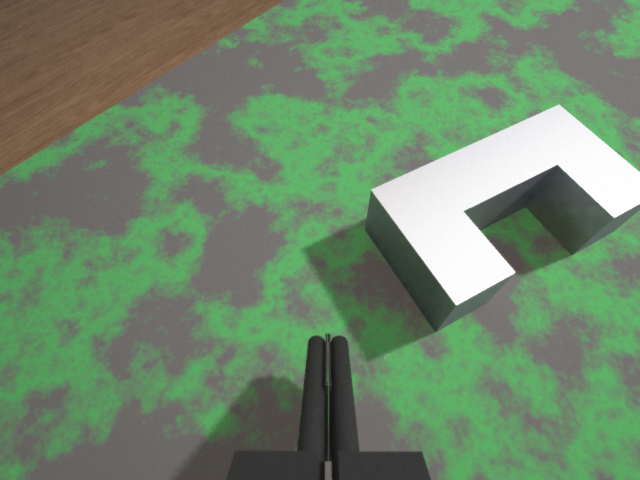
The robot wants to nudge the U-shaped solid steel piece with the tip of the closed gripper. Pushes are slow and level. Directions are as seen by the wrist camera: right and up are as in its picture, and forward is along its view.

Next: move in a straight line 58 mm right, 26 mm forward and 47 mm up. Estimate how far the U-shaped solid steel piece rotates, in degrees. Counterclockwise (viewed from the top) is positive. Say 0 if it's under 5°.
0
